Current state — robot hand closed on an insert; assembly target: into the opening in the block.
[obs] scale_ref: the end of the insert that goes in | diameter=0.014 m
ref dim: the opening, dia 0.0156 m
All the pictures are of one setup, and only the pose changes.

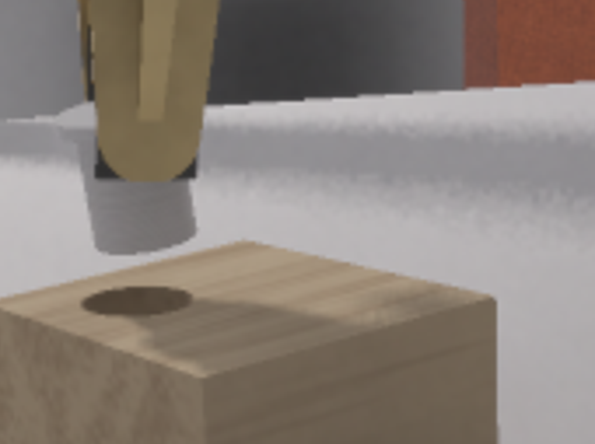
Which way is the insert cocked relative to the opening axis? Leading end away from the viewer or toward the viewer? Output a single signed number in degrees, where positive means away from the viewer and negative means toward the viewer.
3
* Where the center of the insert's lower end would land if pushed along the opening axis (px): (149, 300)

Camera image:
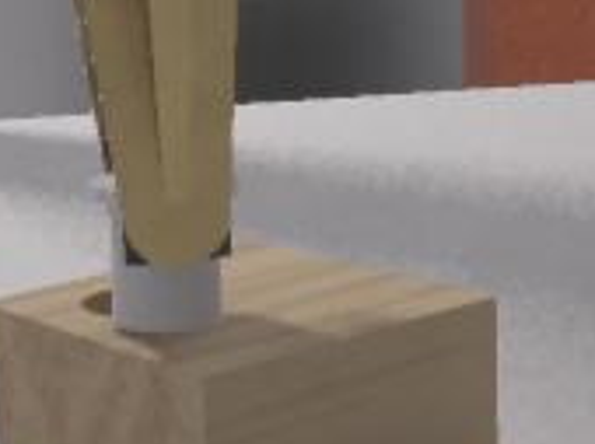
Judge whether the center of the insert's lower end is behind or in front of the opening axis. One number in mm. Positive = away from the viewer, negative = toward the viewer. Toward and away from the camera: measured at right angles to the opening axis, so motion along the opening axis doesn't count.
-13
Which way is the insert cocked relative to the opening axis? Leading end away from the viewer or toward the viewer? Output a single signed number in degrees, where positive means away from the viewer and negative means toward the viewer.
-2
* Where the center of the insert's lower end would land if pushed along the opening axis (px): (167, 325)

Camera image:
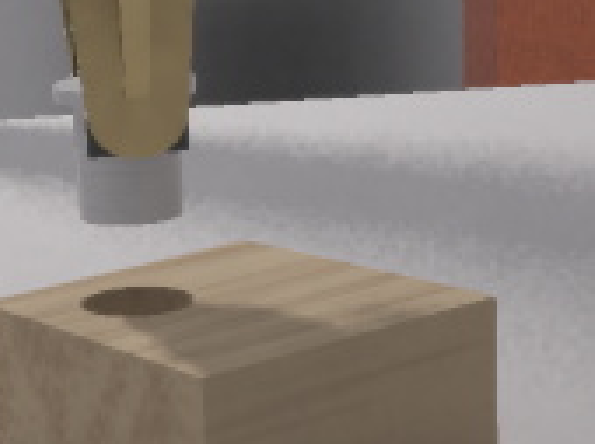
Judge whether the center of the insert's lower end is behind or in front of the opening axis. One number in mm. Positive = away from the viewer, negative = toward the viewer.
0
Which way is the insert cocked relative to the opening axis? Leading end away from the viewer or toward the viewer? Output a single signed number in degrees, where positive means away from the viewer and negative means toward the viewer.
0
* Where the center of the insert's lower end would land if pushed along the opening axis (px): (137, 301)

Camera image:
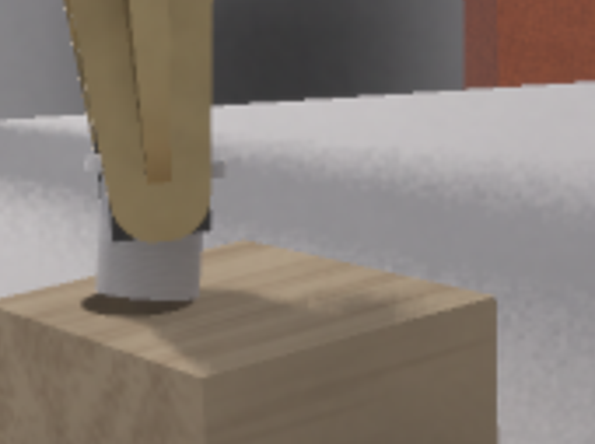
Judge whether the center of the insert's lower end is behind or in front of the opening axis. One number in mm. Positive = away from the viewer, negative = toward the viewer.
-1
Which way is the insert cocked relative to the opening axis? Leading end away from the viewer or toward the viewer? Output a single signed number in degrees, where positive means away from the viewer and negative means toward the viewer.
-8
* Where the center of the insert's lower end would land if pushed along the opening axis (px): (147, 303)

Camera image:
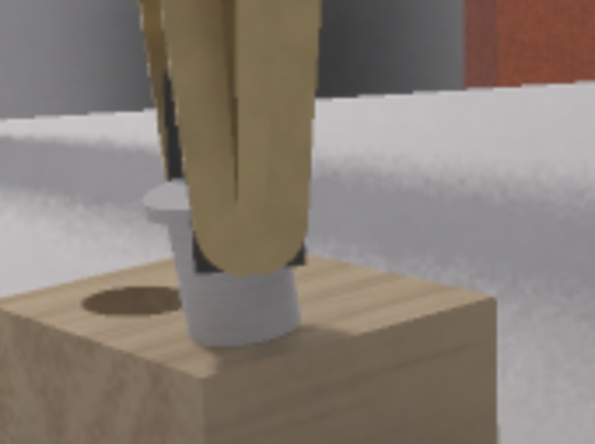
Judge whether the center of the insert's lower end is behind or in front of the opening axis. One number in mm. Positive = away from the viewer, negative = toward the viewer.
-18
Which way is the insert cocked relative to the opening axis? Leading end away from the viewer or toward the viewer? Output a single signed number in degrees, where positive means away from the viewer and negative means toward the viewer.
2
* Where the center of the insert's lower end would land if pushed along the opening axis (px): (244, 334)

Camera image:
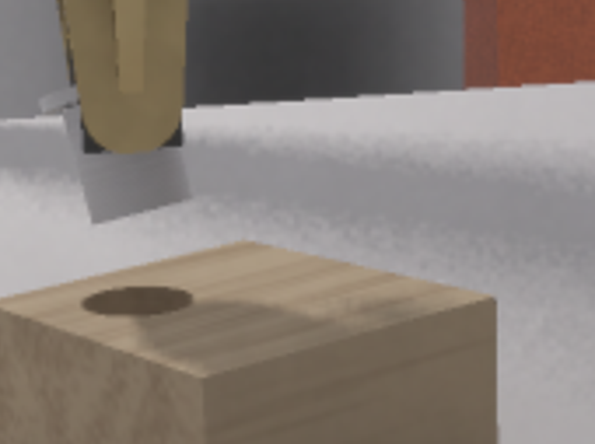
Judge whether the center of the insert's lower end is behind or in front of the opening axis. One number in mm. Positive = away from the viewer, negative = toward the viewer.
-1
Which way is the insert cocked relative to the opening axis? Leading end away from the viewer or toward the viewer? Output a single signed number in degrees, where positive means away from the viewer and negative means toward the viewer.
-12
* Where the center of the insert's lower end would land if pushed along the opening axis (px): (148, 303)

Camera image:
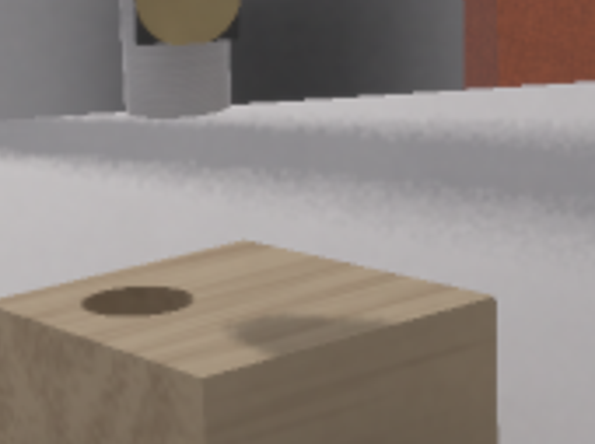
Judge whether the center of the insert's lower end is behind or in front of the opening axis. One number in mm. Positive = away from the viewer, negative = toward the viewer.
2
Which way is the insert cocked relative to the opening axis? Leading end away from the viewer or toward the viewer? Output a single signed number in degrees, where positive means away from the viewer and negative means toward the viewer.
3
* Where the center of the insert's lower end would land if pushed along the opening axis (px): (188, 294)
